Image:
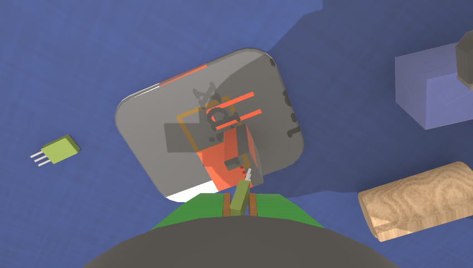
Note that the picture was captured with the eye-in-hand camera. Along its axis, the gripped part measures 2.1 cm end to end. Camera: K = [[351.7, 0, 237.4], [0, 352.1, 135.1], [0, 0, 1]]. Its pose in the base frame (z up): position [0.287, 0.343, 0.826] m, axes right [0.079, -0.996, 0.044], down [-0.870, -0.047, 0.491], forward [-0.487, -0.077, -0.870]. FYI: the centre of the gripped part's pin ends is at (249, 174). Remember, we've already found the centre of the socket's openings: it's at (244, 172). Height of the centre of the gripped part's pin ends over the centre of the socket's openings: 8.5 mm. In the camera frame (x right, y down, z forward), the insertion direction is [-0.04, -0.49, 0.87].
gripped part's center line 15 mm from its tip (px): (239, 204)
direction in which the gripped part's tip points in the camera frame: [0.25, -0.57, 0.78]
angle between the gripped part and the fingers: 22.5°
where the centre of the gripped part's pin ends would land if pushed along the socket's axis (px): (248, 161)
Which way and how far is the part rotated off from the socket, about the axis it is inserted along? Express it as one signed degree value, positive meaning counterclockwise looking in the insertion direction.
-23.5°
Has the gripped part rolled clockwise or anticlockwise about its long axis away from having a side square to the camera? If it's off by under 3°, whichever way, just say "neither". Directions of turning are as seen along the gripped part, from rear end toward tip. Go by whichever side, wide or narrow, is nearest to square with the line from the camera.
anticlockwise
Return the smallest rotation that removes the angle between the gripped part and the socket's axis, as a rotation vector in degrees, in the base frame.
[16, 8, 0]
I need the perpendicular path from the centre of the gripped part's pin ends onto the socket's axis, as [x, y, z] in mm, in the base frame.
[-5.1, 1.0, 0.0]
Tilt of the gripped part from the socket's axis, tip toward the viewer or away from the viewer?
toward
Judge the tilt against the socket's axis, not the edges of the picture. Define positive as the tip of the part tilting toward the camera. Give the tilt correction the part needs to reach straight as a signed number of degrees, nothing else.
-5.1
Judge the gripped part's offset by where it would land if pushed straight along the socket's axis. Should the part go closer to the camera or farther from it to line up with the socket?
Farther
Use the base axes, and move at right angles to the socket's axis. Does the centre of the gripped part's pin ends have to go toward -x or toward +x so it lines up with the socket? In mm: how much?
-x, 5.1 mm
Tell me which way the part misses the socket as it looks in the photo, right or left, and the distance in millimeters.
Right, 1.9 millimeters
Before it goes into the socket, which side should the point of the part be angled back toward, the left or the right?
It should be angled back toward the left.
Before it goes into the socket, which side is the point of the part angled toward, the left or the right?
It's angled toward the right.
